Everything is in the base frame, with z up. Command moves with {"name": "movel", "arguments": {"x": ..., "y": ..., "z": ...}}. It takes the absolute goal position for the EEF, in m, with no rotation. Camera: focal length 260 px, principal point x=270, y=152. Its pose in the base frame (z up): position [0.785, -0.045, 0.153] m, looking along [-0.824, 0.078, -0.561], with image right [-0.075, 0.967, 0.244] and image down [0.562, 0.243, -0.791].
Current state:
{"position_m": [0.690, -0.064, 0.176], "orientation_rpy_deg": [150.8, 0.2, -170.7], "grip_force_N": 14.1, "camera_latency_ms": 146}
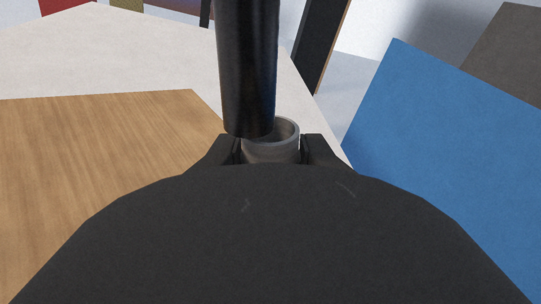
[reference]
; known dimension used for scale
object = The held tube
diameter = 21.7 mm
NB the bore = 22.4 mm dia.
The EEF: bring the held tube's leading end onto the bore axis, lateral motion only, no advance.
{"name": "movel", "arguments": {"x": 0.686, "y": -0.056, "z": 0.178}}

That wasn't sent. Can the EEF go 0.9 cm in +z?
{"name": "movel", "arguments": {"x": 0.690, "y": -0.064, "z": 0.185}}
